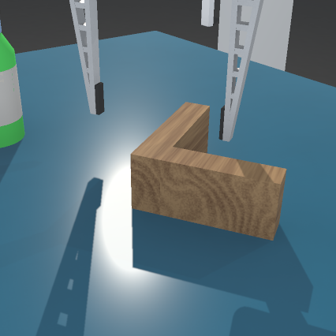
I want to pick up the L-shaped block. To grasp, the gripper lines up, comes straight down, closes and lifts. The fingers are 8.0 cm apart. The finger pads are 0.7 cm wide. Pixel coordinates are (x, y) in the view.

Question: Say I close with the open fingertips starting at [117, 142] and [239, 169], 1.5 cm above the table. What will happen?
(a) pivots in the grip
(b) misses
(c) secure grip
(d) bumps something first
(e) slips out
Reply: c
